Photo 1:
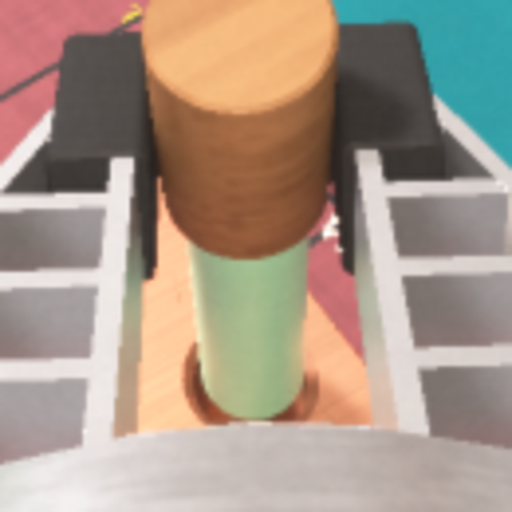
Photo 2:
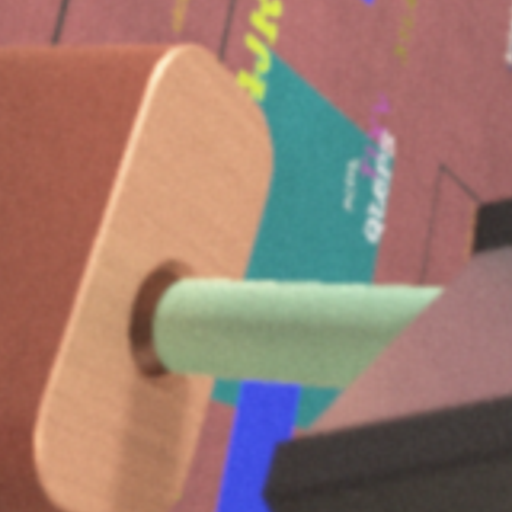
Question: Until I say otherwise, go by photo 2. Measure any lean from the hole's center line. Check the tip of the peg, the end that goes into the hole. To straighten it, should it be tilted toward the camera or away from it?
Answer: Toward the camera
